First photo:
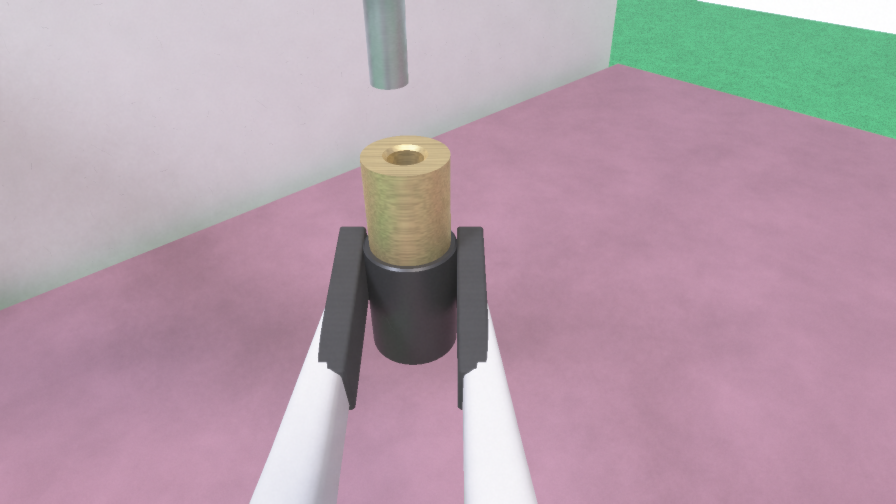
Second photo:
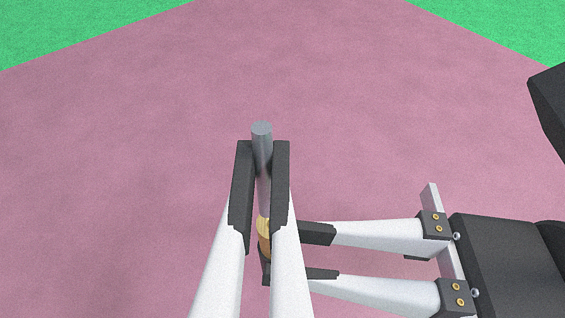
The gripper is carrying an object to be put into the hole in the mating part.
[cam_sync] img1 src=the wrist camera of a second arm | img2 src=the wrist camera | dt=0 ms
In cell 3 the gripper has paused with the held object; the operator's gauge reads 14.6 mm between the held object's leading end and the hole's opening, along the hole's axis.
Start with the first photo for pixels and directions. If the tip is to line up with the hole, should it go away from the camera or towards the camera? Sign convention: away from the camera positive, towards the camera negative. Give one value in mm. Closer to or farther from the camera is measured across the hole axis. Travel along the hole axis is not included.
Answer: -3
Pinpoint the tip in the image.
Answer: (389,82)
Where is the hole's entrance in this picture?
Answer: (405,154)
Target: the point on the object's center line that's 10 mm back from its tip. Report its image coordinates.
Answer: (385,30)
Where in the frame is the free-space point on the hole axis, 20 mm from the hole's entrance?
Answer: (399,58)
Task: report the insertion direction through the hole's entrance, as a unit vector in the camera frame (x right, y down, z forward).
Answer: [0.00, 0.81, 0.59]
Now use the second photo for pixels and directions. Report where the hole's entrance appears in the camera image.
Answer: (274,222)
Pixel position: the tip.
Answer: (267,211)
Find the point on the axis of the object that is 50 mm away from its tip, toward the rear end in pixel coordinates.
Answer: (261,133)
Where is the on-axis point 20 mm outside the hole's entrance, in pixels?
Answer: (272,199)
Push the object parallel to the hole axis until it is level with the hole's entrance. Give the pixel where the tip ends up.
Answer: (269,227)
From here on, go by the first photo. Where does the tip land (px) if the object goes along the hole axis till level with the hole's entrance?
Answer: (393,149)
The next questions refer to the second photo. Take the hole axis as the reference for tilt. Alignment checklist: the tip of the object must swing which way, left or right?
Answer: right
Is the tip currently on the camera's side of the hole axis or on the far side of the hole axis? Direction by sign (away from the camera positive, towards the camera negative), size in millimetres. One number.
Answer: -2
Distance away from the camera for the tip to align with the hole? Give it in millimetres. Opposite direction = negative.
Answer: 2
